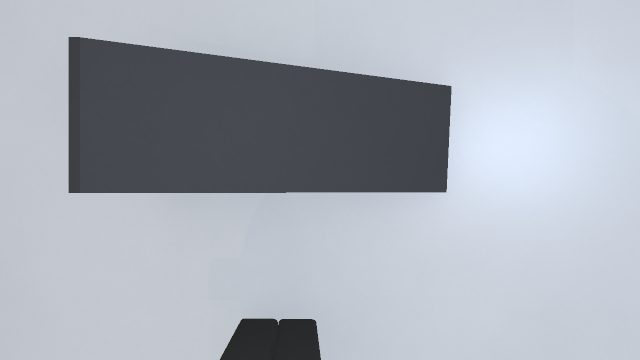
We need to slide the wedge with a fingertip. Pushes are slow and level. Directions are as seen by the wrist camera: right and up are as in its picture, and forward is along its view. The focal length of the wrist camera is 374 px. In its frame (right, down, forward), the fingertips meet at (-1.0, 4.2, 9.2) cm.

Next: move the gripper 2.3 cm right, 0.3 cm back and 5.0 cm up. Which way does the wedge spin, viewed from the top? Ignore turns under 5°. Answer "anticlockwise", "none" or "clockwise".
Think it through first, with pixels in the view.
The push goes from (278, 352) to (374, 149).
In the view, it goes mostly up.
The center of mass is at (250, 130).
The push's line passes right of the center of mass.
Pushing up, right of the center of mass, turns it counterclockwise.
Answer: anticlockwise
